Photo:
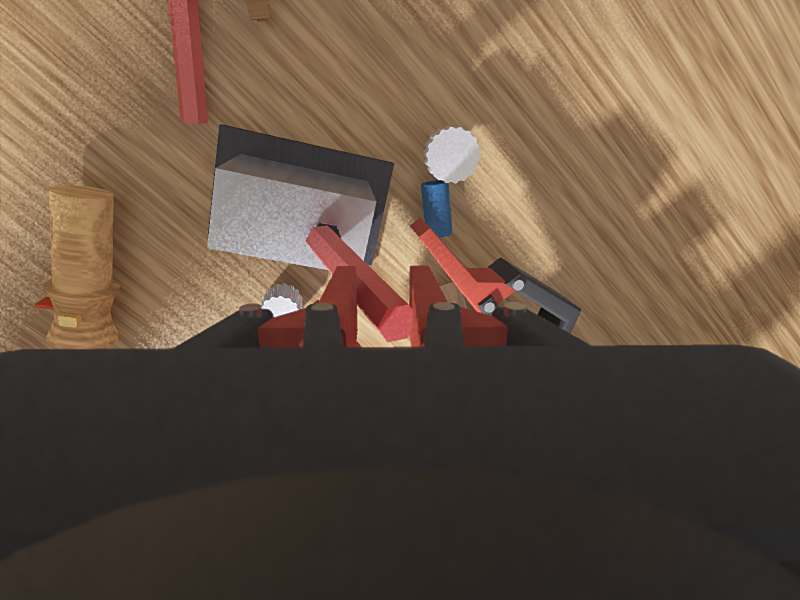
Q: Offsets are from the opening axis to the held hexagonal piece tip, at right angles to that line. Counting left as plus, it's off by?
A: 2.1 mm
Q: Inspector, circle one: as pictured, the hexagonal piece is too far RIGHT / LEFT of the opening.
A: Left
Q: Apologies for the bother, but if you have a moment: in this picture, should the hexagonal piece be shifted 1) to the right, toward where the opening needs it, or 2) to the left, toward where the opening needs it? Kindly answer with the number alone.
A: 1
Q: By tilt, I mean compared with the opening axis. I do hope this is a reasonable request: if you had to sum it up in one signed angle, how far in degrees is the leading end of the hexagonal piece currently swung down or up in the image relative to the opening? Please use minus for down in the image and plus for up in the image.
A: +4.3°
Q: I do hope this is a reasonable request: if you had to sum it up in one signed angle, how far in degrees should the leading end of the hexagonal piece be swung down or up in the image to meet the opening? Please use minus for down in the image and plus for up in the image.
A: -4.3°
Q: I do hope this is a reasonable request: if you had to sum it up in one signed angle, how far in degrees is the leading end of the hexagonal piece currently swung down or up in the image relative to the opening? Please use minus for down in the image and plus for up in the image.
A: +4.3°
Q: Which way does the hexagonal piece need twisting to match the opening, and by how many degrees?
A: Clockwise, 12.7°
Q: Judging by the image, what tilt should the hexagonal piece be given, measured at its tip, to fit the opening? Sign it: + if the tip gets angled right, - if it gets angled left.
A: 17.4°
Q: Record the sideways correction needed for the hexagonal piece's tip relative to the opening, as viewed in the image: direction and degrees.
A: Right, 17.4°
